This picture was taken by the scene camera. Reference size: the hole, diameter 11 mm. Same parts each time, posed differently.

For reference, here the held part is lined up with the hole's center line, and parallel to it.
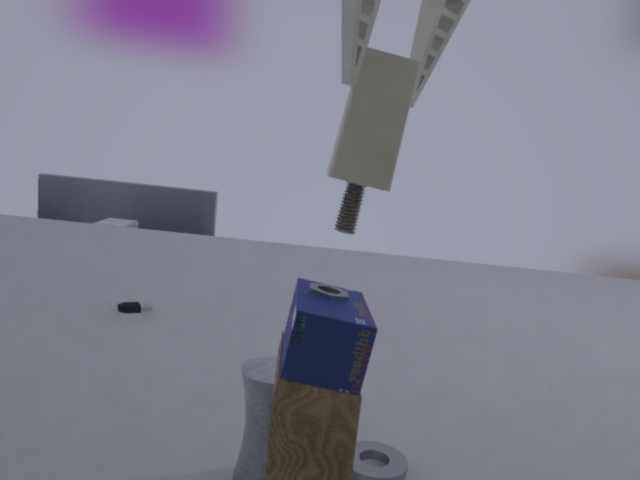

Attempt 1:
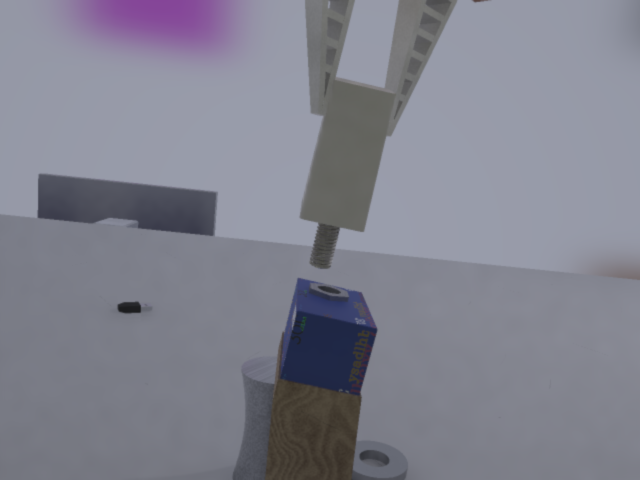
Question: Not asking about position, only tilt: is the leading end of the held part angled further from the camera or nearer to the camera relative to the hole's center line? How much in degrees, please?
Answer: further, 11 degrees

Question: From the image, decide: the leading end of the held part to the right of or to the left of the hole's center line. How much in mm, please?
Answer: left, 6.8 mm

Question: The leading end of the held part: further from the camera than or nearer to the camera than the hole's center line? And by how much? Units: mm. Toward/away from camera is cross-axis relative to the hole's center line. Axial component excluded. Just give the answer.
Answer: nearer, 11.5 mm

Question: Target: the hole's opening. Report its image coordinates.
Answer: (329, 289)

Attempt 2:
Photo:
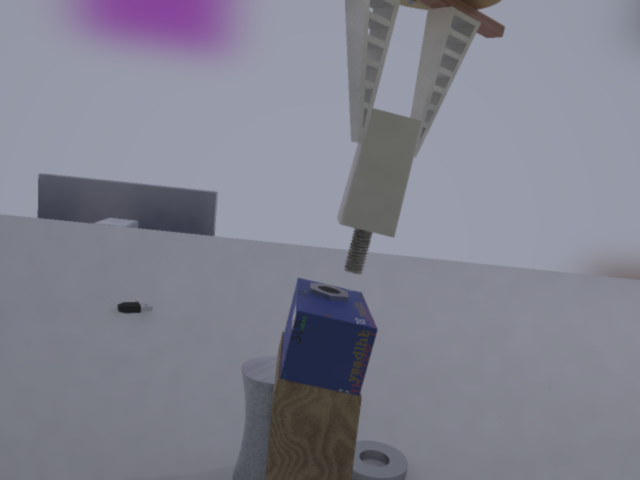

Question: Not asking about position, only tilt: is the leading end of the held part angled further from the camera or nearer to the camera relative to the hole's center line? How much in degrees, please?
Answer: 0 degrees

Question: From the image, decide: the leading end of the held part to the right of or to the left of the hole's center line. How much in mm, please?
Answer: right, 8.7 mm

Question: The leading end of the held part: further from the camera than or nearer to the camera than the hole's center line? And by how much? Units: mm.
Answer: further, 20.9 mm

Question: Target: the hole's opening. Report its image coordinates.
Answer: (329, 289)

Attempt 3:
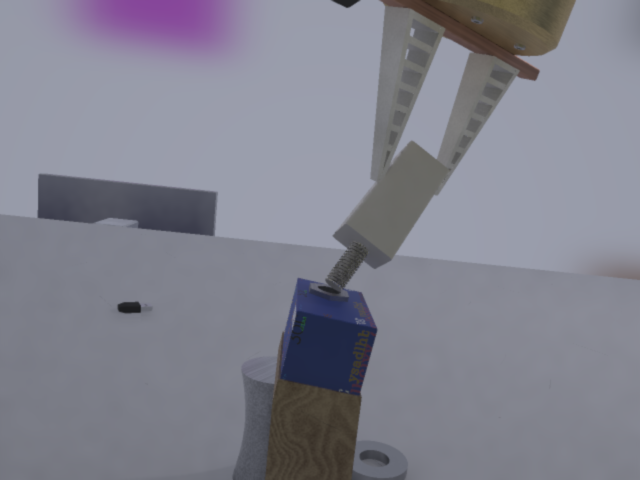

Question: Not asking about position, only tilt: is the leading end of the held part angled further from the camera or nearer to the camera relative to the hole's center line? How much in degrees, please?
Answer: nearer, 28 degrees

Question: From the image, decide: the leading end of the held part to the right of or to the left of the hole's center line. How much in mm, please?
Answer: right, 1.3 mm

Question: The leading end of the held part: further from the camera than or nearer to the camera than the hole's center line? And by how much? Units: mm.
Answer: nearer, 1.3 mm

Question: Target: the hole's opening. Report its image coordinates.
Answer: (329, 289)

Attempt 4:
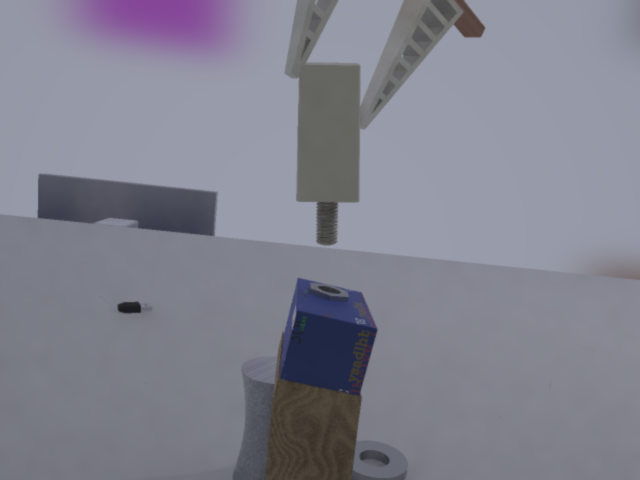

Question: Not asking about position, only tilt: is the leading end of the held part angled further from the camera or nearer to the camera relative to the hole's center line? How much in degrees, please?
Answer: further, 12 degrees

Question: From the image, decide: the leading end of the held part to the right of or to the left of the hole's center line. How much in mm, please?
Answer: left, 6.5 mm

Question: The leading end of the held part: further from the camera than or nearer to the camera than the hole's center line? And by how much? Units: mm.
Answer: further, 1.4 mm

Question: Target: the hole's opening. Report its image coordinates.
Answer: (329, 289)

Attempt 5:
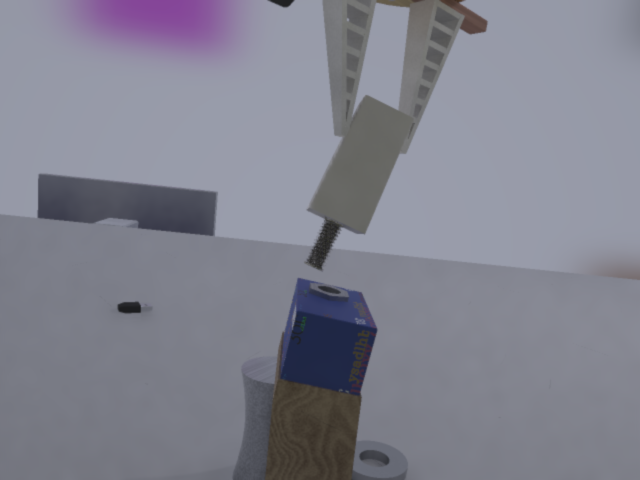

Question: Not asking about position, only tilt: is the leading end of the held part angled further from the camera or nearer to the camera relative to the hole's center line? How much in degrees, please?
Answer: nearer, 10 degrees

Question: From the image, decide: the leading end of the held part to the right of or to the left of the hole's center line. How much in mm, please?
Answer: left, 9.6 mm

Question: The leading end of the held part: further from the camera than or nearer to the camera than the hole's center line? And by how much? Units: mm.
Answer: nearer, 3.5 mm

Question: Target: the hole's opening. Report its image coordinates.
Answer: (329, 289)

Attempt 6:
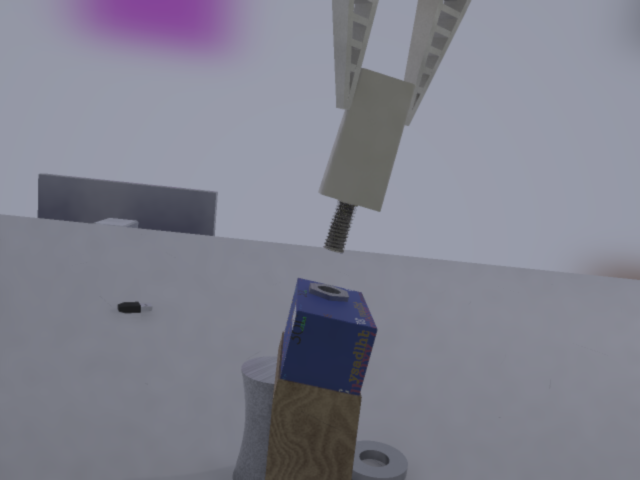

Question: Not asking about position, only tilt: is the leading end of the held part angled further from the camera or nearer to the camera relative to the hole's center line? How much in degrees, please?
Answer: nearer, 3 degrees

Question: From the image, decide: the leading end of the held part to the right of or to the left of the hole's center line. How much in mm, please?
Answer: left, 2.7 mm

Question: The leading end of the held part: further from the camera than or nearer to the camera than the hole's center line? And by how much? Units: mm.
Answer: nearer, 2.8 mm

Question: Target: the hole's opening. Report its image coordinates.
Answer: (329, 289)
